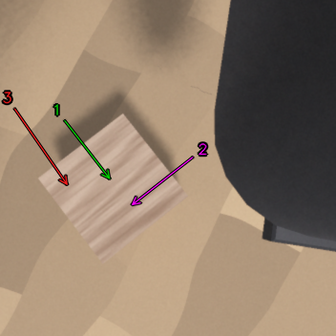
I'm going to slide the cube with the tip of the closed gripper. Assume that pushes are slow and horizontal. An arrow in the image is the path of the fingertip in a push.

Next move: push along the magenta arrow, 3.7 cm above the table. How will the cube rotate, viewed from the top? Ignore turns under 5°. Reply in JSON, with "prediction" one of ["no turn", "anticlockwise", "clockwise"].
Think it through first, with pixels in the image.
The push goes from [192, 157] to [132, 204].
In the image, it goes mostly left.
The center of mass is at [120, 190].
The push's line passes below the center of mass.
Pushing left, below the center of mass, turns it clockwise.
Answer: {"prediction": "clockwise"}
